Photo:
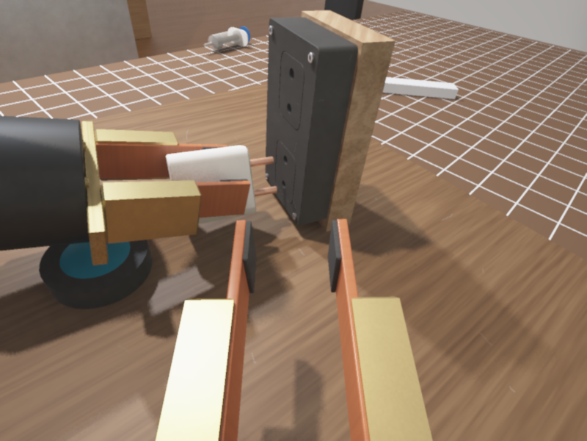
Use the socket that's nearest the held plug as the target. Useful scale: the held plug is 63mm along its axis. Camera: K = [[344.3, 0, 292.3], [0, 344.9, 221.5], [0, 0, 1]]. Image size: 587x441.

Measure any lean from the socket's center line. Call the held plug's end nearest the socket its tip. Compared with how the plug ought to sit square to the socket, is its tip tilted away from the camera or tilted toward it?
Toward it
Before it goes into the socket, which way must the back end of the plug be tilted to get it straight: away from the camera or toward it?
The back end must be tilted 3° toward the camera.
